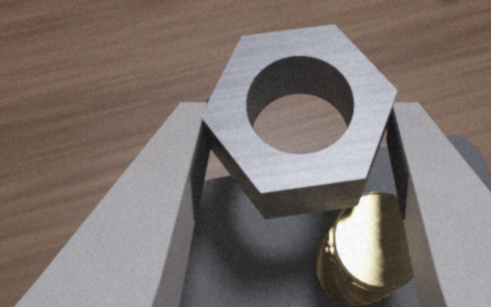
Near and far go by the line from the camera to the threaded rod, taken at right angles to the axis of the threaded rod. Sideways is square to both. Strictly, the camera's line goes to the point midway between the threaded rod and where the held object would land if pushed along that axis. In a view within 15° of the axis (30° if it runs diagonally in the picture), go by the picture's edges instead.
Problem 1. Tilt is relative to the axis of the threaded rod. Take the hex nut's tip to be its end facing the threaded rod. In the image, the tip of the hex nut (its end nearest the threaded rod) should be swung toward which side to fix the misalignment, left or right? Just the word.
left
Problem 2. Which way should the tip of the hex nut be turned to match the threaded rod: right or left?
Left
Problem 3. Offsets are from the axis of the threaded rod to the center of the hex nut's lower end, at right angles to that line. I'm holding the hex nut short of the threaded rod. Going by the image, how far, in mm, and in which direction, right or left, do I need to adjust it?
29 mm, right
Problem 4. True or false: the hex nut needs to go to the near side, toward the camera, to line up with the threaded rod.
True
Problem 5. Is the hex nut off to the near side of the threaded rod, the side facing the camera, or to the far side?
far
